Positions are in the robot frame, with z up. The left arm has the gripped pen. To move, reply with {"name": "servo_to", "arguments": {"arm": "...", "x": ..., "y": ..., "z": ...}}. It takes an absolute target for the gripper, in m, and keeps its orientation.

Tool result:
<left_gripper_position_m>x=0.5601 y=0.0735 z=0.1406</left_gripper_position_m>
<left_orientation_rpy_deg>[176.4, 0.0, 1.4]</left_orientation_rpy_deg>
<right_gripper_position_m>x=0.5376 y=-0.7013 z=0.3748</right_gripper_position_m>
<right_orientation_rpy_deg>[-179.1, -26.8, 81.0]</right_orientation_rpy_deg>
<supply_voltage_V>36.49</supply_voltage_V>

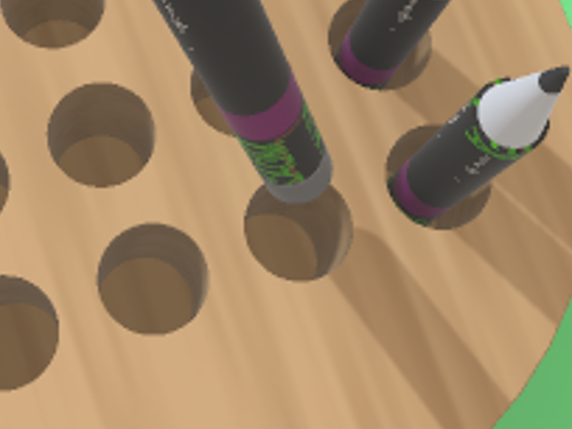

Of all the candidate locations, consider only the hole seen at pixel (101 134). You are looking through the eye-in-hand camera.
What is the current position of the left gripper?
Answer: x=0.5601 y=0.0735 z=0.1406
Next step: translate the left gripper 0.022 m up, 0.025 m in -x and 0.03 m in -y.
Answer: {"name": "servo_to", "arguments": {"arm": "left", "x": 0.5351, "y": 0.0435, "z": 0.1626}}
